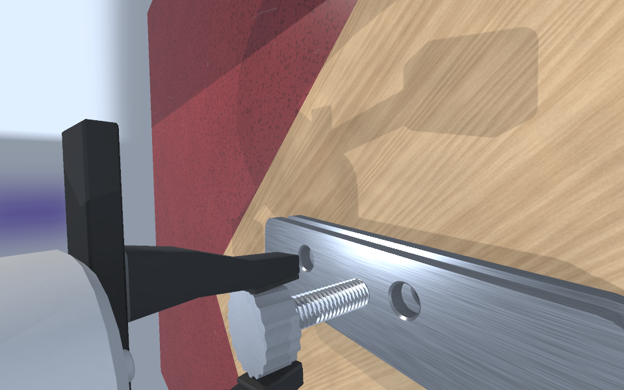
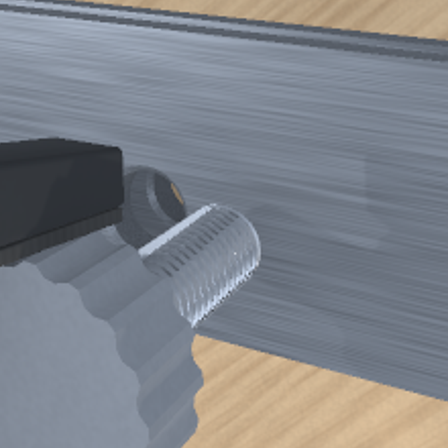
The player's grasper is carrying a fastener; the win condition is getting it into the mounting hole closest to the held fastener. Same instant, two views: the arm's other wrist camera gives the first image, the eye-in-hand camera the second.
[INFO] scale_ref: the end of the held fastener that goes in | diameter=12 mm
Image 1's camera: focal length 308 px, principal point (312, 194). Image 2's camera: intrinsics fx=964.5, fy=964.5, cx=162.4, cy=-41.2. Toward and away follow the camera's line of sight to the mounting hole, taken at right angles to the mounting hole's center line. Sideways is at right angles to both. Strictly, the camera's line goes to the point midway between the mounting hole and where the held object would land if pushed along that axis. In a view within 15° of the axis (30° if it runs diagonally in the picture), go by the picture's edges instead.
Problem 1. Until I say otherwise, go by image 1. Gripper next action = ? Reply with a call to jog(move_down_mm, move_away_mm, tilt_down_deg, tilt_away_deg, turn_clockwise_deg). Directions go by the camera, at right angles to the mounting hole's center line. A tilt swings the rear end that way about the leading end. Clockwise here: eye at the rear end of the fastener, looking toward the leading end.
jog(8.6, -14.1, 0, 0, 0)
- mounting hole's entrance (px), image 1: (403, 300)
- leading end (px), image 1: (360, 292)
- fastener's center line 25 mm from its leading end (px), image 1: (312, 307)
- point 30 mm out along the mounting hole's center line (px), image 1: (347, 323)
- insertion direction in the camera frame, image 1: [0.80, -0.04, 0.60]
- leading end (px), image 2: (224, 243)
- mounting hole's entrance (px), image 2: (144, 213)
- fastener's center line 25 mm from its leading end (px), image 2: (144, 306)
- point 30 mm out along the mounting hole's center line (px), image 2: (38, 276)
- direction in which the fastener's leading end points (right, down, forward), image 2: [0.44, -0.04, 0.90]
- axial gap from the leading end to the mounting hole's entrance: 7.0 mm
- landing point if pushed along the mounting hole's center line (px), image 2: (242, 229)
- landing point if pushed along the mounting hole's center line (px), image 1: (371, 288)
